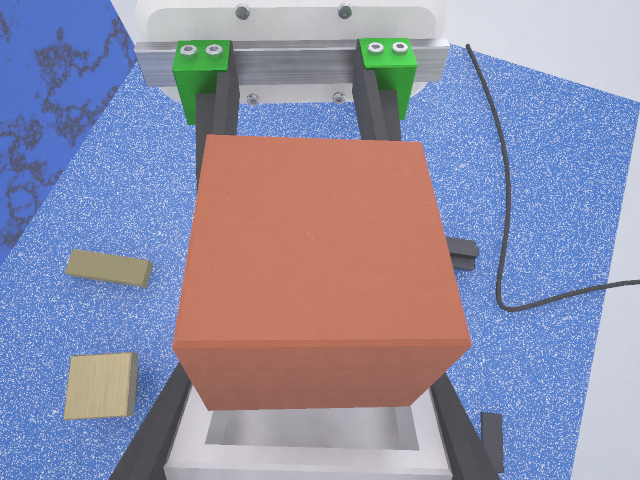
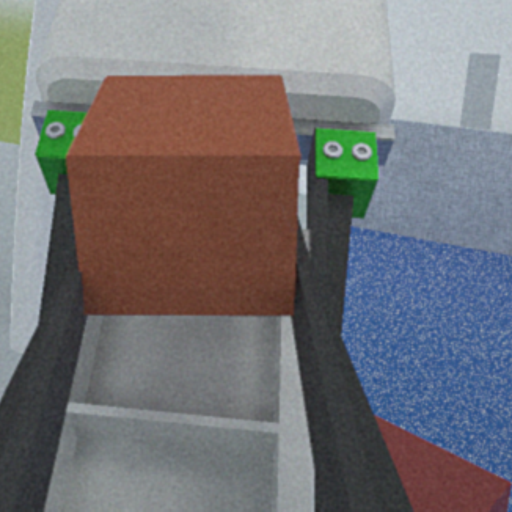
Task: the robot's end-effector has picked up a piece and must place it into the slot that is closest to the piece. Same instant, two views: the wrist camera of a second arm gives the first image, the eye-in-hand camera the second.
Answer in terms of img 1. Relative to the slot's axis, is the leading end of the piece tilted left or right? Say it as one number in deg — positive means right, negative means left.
-3
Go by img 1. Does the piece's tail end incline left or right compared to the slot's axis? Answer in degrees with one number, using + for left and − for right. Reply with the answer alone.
-3
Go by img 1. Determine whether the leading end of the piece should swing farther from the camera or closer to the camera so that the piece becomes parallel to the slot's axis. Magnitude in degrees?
24° closer
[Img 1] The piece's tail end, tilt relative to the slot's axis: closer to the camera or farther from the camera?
closer
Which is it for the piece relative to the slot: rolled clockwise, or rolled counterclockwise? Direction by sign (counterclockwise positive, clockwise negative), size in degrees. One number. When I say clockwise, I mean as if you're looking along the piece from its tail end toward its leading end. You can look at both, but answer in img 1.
4
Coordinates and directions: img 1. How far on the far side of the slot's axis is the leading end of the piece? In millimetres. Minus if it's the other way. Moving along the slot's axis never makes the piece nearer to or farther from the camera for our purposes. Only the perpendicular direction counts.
-4.0
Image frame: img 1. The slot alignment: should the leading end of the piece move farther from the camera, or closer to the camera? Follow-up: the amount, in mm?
4.0 mm farther
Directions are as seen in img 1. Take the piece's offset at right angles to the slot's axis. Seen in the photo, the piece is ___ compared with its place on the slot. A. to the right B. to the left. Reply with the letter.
B
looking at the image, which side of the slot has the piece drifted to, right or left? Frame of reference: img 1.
left
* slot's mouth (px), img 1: (314, 364)
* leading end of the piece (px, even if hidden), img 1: (308, 316)
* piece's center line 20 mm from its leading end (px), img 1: (314, 274)
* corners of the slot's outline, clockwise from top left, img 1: (240, 304), (391, 309), (419, 450), (204, 444)
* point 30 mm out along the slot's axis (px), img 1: (317, 273)
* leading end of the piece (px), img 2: (193, 257)
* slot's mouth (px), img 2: (184, 314)
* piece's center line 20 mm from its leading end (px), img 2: (190, 180)
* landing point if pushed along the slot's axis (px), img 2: (194, 300)
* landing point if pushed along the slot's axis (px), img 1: (306, 376)
